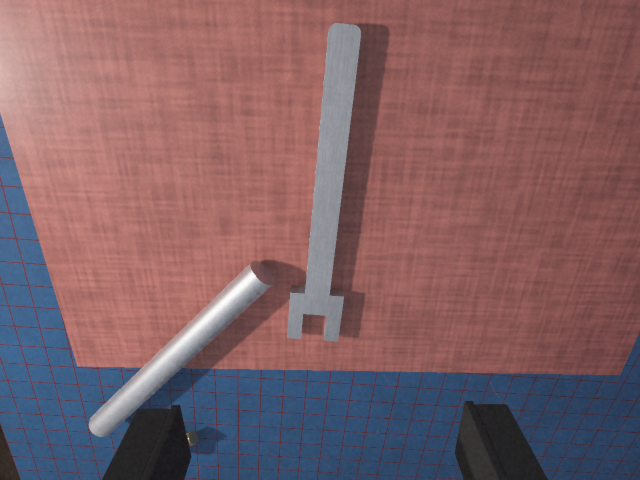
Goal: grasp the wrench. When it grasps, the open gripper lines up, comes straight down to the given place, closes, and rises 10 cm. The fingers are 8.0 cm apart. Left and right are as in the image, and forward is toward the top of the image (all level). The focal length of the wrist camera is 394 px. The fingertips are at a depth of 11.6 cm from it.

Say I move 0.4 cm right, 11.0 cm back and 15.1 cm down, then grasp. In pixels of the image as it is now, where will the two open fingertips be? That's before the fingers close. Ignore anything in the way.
(272, 360) and (377, 359)

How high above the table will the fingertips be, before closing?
0.6 cm

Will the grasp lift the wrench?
No.

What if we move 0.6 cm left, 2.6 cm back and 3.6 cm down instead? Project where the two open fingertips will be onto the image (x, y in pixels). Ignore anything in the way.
(207, 399) and (406, 396)

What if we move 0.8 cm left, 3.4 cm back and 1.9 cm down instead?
(193, 451) and (408, 448)

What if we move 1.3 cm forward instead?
(179, 398) and (465, 394)

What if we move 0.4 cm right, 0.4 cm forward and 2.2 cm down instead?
(216, 366) and (450, 363)

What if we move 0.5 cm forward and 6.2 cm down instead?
(228, 299) and (413, 296)
